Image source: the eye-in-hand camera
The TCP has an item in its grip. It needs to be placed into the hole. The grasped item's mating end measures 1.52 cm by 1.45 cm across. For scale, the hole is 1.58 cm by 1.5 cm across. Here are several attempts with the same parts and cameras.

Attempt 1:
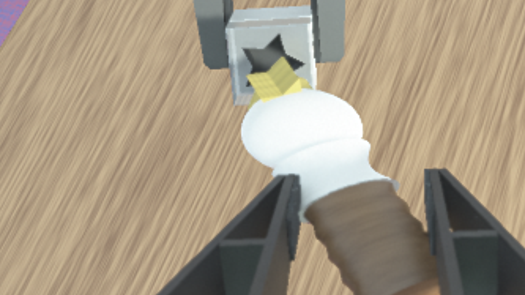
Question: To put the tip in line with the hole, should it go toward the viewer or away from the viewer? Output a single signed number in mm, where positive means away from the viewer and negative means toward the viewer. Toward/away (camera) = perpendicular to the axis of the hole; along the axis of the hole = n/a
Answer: -2.1

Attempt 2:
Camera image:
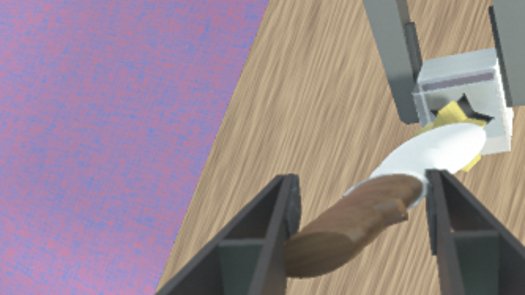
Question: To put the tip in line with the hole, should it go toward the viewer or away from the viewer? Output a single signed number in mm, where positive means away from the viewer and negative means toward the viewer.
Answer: 0.0

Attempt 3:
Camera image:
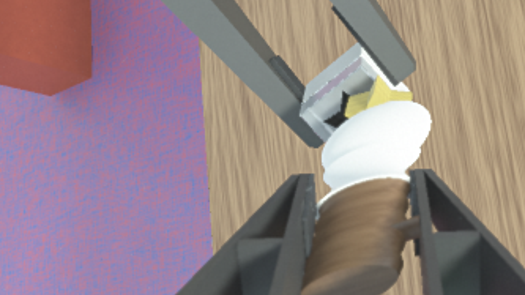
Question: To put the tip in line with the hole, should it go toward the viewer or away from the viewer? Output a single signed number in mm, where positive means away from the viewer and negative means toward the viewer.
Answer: 5.3

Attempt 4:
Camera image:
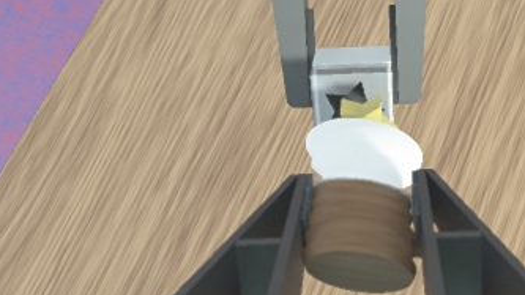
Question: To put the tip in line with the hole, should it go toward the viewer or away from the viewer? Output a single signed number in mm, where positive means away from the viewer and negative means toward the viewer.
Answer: 0.3

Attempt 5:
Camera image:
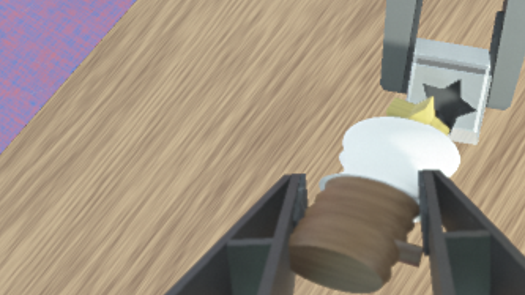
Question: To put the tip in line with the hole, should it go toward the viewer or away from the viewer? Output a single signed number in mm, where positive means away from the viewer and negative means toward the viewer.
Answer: 0.4

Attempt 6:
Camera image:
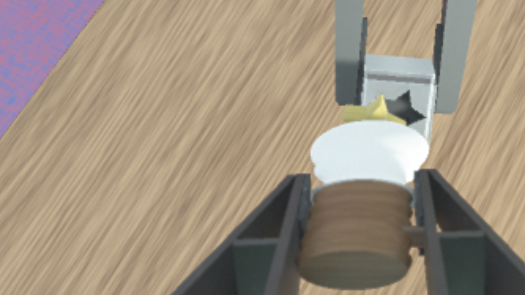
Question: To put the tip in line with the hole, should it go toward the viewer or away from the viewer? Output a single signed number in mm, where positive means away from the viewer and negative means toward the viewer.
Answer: 9.3

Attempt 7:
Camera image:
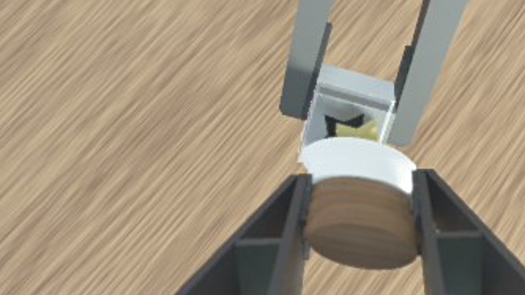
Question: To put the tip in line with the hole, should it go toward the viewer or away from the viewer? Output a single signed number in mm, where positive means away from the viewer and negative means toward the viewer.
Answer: -0.9

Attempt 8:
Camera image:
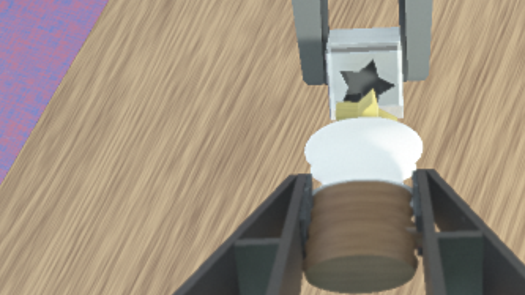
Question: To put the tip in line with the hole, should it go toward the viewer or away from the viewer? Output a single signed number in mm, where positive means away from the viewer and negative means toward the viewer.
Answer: 0.0
